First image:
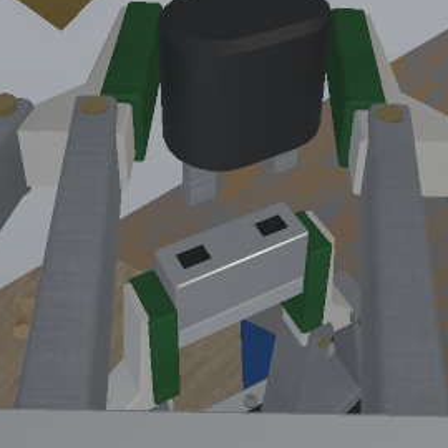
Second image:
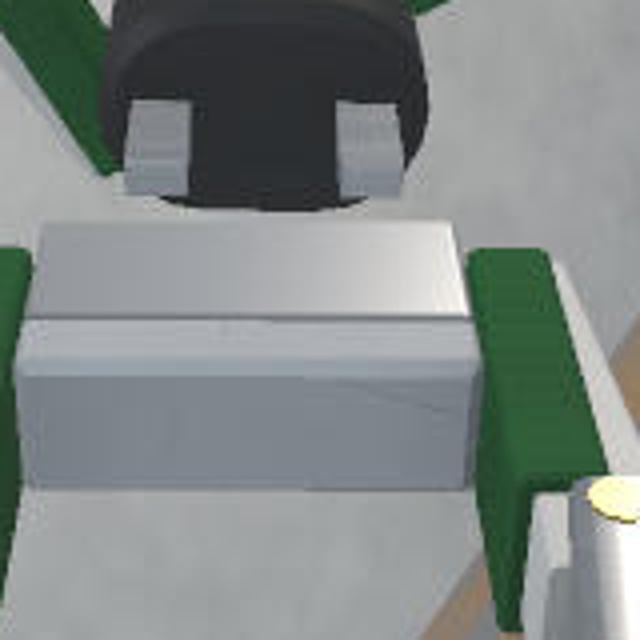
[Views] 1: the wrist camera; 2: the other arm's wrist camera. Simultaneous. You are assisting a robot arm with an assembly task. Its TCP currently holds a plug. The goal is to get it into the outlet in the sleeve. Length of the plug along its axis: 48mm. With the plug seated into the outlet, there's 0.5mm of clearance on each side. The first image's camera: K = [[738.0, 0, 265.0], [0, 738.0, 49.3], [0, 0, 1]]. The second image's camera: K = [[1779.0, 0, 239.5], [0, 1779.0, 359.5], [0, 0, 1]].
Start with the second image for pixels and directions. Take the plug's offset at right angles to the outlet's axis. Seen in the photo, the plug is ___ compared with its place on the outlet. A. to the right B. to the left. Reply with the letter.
A
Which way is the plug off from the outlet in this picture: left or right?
right
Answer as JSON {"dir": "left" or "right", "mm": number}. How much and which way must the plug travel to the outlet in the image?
{"dir": "left", "mm": 1}
